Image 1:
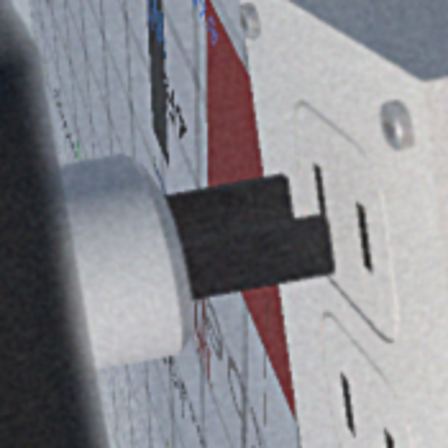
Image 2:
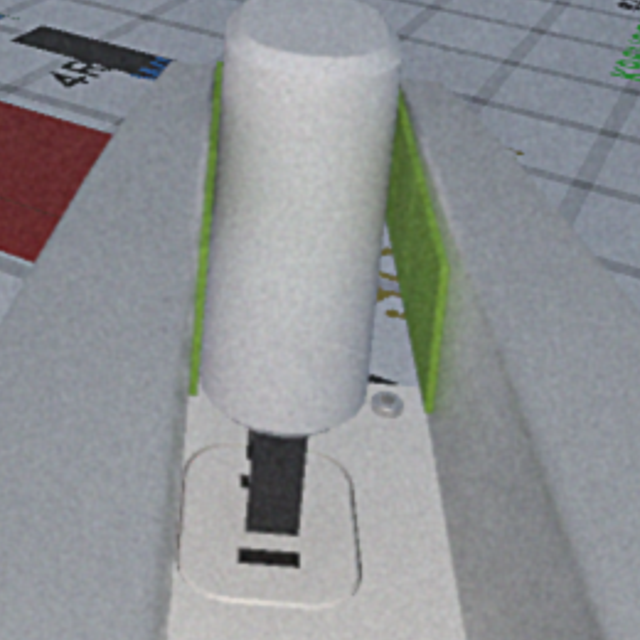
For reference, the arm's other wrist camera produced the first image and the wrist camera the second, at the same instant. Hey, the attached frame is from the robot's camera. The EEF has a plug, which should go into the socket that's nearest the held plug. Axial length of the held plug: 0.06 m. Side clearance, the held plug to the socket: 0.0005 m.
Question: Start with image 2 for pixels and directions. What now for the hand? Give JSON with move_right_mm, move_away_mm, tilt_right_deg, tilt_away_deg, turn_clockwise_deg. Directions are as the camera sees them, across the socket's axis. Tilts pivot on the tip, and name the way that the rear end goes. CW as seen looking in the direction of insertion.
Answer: {"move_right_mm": 0.0, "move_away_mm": 0.0, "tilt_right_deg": 1, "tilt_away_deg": 0, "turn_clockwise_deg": 0}
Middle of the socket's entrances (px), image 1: [341, 215]
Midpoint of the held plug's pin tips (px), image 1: [310, 220]
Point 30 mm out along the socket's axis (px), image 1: [67, 264]
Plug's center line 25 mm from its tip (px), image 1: [82, 263]
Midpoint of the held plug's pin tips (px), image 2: [271, 494]
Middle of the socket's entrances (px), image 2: [268, 519]
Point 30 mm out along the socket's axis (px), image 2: [291, 296]
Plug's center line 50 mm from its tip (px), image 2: [306, 109]
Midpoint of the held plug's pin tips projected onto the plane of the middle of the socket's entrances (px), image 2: [268, 518]
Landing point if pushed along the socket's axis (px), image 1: [341, 215]
